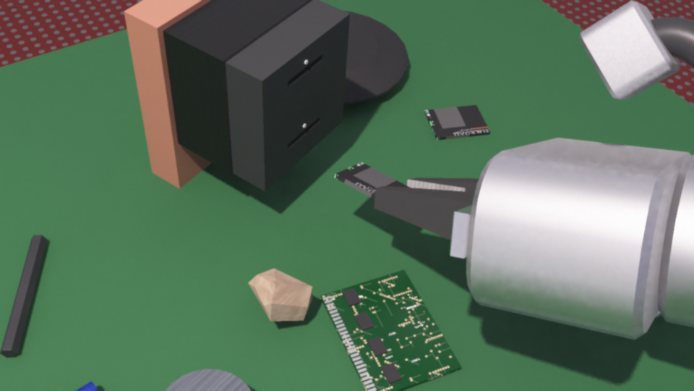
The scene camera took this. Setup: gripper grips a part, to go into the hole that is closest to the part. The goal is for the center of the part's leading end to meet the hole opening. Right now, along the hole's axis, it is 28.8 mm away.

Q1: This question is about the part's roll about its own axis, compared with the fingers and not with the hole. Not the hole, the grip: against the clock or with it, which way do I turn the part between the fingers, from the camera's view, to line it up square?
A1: with

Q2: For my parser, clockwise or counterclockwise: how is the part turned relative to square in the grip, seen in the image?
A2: counterclockwise

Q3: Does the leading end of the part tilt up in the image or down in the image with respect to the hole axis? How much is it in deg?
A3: 0 degrees

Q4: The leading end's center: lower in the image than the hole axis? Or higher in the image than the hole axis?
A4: Lower

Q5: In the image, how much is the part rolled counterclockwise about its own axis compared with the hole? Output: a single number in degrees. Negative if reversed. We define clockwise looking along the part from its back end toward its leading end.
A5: -24

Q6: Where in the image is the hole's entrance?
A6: x=304, y=132

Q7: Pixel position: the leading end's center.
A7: x=348, y=169

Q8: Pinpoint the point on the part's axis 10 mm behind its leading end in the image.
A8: x=366, y=179

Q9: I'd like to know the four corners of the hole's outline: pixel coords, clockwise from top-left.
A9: x=287, y=144, x=320, y=116, x=319, y=121, x=287, y=150

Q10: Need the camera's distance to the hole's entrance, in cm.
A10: 36.4 cm

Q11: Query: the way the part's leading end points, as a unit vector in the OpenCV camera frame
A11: [-0.82, -0.45, 0.36]

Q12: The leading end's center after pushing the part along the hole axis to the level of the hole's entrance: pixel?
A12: x=297, y=142

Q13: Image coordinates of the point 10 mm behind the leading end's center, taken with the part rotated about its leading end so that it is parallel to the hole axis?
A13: x=366, y=179

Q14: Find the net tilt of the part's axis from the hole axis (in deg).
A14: 0
